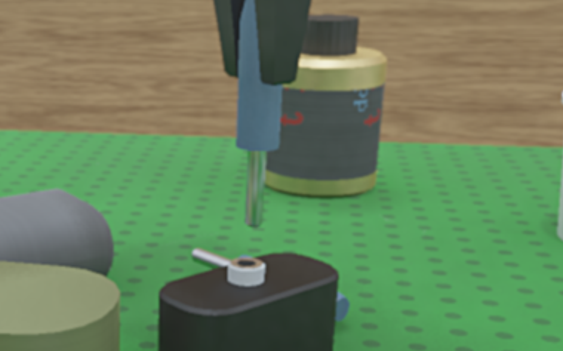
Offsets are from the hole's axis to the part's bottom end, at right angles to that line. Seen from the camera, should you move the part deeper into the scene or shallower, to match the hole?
Shallower
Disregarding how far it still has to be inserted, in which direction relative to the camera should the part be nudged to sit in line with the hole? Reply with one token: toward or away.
toward
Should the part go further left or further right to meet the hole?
left
